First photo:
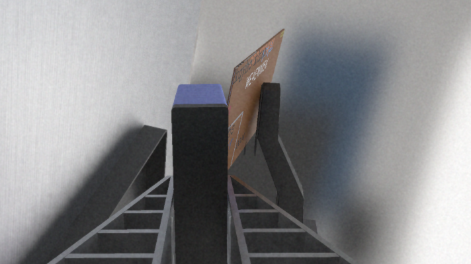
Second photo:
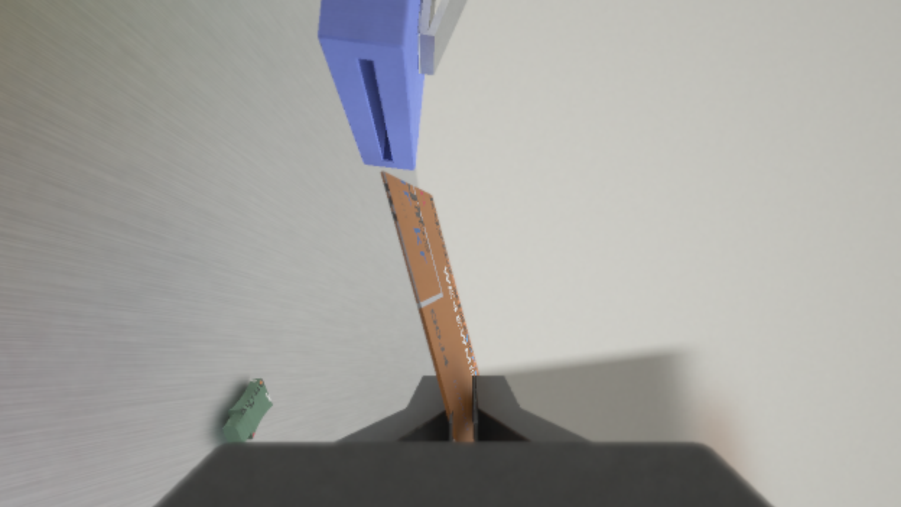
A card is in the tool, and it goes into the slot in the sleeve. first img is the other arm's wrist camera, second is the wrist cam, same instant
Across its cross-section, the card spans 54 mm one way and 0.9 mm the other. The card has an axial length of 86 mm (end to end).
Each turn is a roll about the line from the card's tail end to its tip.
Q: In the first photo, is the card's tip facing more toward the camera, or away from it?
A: toward
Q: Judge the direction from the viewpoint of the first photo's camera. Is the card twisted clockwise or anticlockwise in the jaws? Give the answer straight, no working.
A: clockwise
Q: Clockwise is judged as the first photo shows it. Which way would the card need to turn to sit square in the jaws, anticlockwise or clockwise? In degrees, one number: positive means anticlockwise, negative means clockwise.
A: 8
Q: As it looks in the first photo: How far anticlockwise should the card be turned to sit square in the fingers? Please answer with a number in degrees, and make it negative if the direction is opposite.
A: 8
